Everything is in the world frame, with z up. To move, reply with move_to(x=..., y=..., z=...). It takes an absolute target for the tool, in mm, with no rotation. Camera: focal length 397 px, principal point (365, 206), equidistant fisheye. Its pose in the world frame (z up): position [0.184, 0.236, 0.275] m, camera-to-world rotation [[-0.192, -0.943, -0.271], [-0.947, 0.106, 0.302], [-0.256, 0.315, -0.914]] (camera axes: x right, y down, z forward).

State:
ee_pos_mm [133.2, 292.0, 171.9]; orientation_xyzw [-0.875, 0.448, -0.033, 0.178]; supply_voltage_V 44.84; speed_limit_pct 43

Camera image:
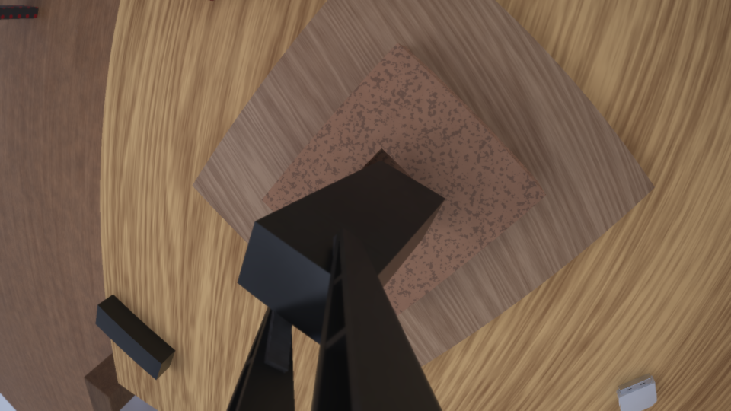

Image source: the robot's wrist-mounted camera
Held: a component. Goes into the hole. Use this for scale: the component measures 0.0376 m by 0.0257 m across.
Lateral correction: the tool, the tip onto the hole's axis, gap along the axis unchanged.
move_to(x=135.6, y=299.6, z=171.9)
